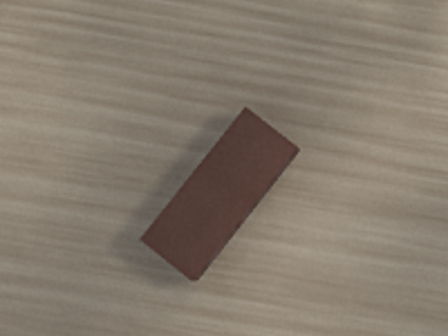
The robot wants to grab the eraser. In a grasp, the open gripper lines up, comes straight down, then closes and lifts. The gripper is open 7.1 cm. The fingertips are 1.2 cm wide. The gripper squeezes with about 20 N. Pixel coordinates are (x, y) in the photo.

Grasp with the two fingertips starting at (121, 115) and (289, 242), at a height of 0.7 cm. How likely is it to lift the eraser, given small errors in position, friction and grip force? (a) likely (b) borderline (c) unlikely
a
